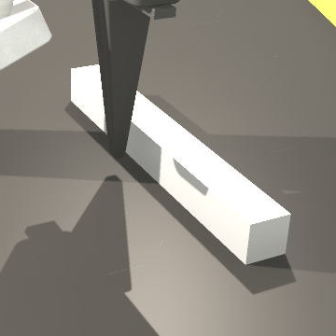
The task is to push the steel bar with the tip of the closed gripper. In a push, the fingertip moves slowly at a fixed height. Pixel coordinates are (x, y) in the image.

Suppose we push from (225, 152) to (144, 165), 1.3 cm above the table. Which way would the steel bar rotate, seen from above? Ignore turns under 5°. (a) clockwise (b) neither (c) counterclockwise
a
